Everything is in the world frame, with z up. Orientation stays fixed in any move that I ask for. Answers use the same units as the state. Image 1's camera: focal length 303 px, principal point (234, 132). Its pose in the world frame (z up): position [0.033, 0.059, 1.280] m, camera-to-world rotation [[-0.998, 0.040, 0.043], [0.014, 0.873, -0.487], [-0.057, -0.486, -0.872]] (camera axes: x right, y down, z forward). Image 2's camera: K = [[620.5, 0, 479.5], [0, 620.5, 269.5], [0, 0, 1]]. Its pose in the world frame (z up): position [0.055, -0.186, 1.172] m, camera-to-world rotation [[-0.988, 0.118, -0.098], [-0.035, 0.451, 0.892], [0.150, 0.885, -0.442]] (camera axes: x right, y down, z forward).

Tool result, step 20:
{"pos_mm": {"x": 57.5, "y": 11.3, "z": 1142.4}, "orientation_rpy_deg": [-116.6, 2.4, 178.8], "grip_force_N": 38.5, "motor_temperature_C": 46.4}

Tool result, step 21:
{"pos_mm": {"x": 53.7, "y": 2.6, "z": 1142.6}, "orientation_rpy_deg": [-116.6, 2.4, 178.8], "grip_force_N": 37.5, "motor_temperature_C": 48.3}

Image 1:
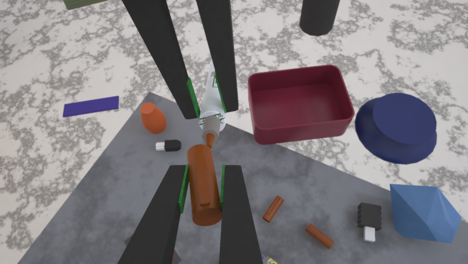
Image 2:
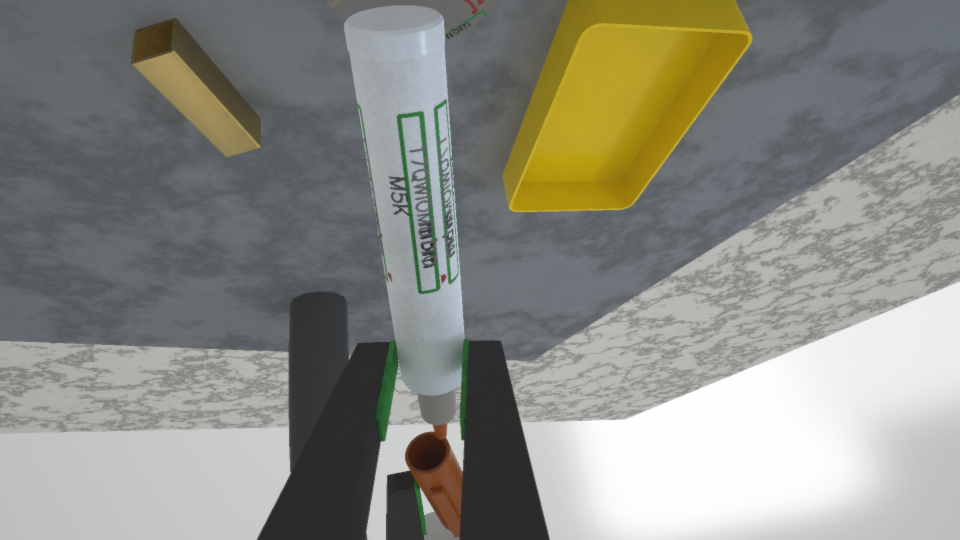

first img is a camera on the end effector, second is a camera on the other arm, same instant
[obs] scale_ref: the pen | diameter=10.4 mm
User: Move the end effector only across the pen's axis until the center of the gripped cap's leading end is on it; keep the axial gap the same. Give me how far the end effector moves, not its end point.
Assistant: {"x": -4.4, "y": 0.3, "z": -0.6}
